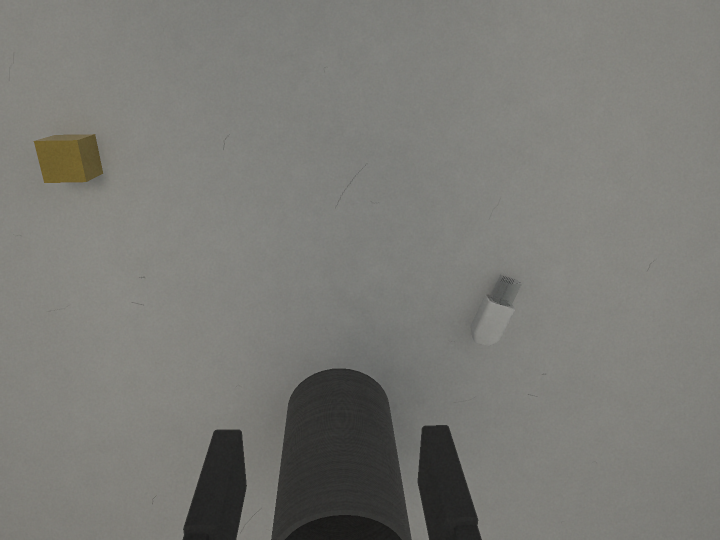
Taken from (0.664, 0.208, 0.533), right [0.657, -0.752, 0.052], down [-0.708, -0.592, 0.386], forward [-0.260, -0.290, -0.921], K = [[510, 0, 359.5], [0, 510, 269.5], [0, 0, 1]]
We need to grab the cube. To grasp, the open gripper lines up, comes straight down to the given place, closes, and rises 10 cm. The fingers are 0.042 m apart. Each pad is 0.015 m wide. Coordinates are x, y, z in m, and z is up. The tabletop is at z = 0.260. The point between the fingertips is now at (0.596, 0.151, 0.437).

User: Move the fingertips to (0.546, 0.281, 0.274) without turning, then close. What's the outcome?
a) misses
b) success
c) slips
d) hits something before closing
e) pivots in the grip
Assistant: b

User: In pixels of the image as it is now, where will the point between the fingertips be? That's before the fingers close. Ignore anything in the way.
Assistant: (60, 146)

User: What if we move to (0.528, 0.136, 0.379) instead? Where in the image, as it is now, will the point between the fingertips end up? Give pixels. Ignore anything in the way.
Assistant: (248, 474)

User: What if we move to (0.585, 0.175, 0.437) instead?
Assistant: (222, 433)

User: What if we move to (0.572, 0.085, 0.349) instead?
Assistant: (410, 419)

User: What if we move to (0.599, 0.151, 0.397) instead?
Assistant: (338, 359)
